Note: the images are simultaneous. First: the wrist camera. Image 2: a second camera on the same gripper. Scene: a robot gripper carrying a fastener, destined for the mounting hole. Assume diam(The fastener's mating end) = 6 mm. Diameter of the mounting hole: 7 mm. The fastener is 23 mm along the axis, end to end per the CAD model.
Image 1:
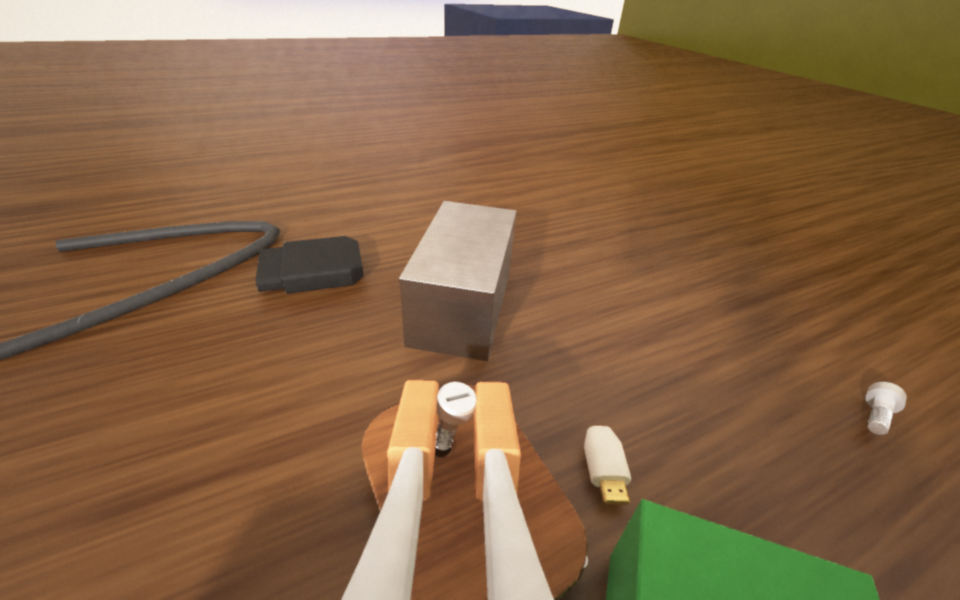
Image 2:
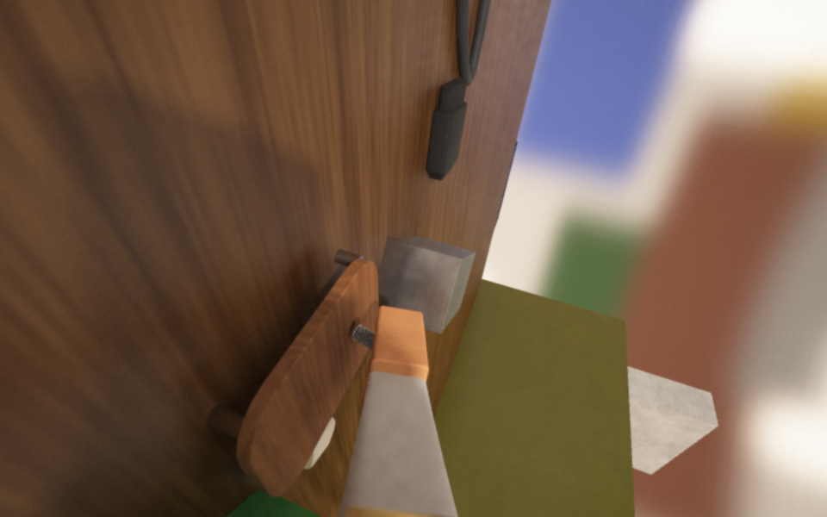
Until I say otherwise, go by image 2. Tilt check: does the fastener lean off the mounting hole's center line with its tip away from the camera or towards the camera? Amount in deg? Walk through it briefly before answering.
If it were straight, the fastener would be seen about 72° from end-on
It's seen about 77° from end-on
Its rear end leans 77 - 72 = 5° away from the camera, so its tip points towards the camera
=> towards, 5°
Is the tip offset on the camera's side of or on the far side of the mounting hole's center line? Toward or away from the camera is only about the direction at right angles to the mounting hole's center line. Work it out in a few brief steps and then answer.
Image 2: tip at [355, 331], mounting hole at [353, 330]
Image 1: tip at [442, 441], mounting hole at [440, 444]
Let g be the gap along the axis, d the offset away from image 2's camera, and s the offset downward in image 2
s ≈ 0.1 mm
In image 2 it looks 0.9 mm out along the axis: 0.95 g + 0.31 d = 0.9
In image 1 it looks 0.5 mm across the axis (right is positive): 0.58 d + 0.81 s = 0.5
Solving: g = 0.7 mm, d = 0.7 mm
=> far side
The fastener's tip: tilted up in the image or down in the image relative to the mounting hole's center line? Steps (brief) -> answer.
Tip at [355, 331]
10 mm back along its center line: [380, 346]
If it were straight, that would be at [382, 340]
The difference has a component of 5.5 px down in the image
At about 3.01 px/mm, that's 5.5 / 3.01 = 1.8 mm
Its rear end leans asin(1.8 / 10) = 10° that way, so its tip points up in the image
=> up
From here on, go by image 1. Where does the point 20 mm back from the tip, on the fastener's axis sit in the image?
[455, 404]
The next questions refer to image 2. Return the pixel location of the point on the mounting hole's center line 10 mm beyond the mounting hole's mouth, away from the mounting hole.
[380, 339]
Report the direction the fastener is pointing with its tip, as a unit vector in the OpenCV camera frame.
[-0.87, -0.46, 0.19]
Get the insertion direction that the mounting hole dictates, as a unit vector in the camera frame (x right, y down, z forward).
[-0.93, -0.28, 0.23]
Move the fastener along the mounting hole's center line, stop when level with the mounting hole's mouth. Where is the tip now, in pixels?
[354, 330]
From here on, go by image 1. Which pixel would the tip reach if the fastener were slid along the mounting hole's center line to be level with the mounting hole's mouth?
[442, 443]
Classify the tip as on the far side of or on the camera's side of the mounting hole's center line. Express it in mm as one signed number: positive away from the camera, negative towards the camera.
0.5
